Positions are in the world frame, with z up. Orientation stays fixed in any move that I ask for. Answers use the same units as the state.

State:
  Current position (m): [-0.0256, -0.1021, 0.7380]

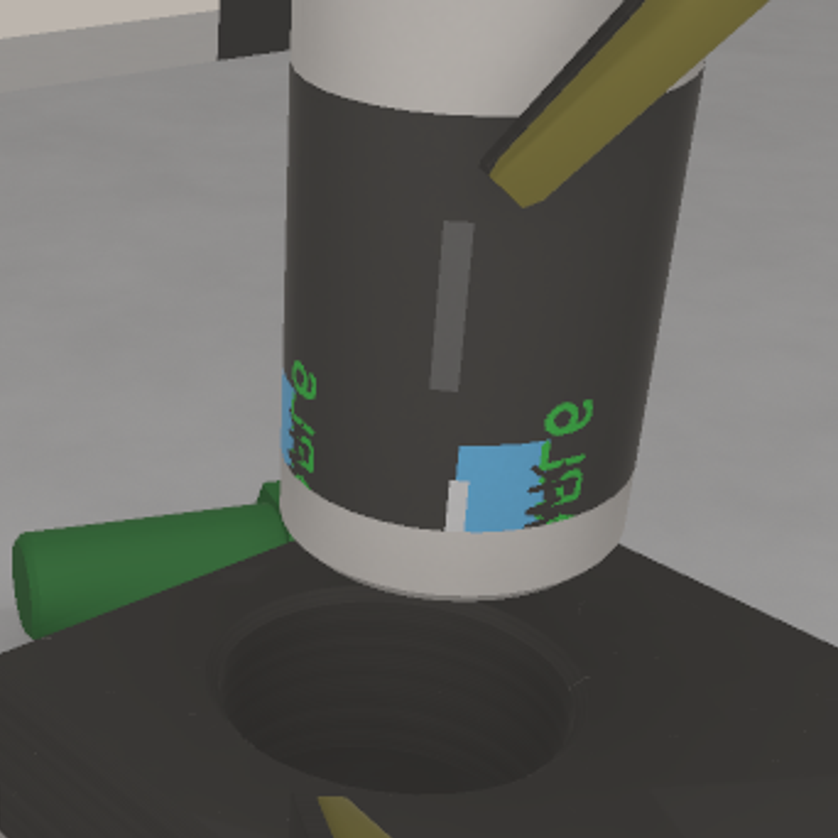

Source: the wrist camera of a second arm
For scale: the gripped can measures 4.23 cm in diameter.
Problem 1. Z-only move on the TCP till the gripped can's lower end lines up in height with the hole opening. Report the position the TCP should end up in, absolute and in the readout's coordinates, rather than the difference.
[-0.0256, -0.1021, 0.7172]
